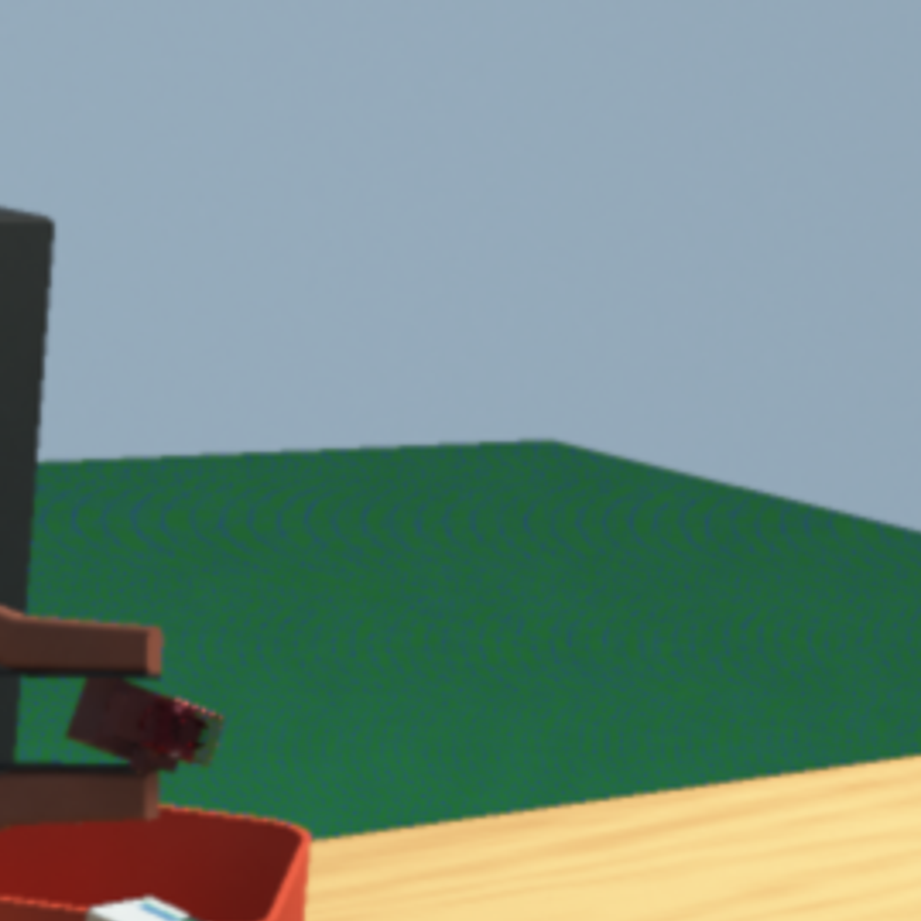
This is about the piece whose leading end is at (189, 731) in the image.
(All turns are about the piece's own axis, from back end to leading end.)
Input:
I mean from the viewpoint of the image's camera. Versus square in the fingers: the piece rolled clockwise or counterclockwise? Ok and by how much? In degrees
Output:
clockwise, 19°
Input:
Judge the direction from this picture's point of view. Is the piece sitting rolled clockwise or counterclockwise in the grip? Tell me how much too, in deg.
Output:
clockwise, 19°
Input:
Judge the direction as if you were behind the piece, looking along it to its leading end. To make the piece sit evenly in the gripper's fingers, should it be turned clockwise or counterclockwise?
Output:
clockwise
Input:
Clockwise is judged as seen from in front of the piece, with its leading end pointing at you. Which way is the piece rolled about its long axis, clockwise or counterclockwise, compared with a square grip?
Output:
clockwise
